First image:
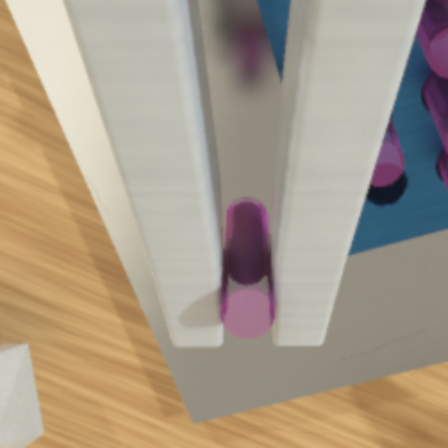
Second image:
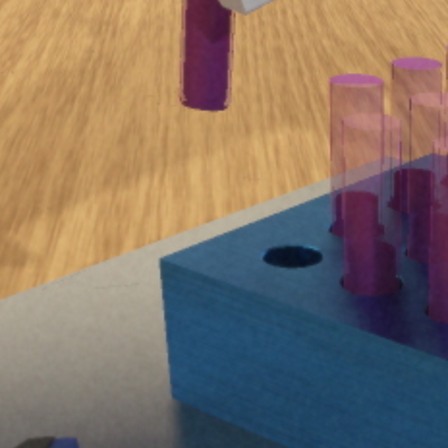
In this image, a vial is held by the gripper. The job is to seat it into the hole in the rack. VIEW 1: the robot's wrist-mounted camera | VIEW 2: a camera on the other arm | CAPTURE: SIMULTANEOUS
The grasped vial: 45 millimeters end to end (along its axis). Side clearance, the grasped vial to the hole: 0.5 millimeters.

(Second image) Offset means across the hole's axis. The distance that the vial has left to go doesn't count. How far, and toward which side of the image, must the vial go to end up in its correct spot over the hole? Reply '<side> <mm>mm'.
right 12.9mm

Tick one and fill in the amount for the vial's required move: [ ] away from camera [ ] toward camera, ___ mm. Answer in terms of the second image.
Toward camera, 26.2 mm

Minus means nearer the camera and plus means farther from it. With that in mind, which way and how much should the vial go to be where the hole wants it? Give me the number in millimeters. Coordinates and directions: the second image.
-26.2 mm

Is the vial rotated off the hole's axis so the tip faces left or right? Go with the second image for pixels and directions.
left
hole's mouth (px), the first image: [385, 185]
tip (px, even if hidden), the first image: [246, 216]
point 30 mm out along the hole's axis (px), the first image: [403, 253]
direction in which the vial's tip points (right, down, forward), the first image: [-0.02, -0.49, 0.87]
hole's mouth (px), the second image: [293, 255]
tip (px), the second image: [204, 105]
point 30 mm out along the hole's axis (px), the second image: [286, 63]
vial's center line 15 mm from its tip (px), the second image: [208, 12]
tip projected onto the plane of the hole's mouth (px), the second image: [210, 200]
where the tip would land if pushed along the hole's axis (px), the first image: [247, 180]

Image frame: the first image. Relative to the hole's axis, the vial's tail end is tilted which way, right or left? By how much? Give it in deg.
right, 2 deg

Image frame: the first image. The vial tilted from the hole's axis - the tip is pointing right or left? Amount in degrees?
left, 2 deg
